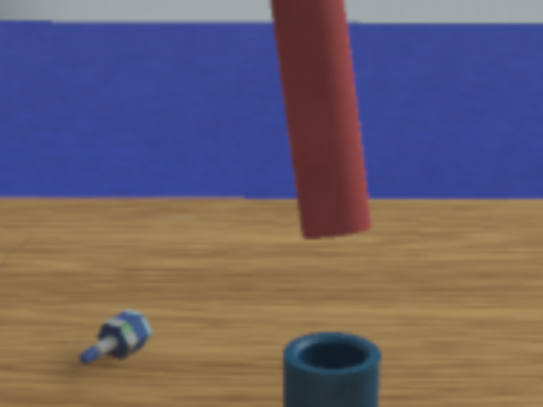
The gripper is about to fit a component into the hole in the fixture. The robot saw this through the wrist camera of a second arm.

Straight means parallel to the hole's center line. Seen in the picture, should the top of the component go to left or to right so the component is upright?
right
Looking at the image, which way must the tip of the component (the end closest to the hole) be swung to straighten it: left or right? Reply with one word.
left
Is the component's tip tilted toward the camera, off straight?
Yes.
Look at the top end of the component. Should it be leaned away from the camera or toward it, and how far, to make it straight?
Toward the camera, 13 degrees
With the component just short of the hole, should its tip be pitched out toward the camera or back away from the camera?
Back away from the camera
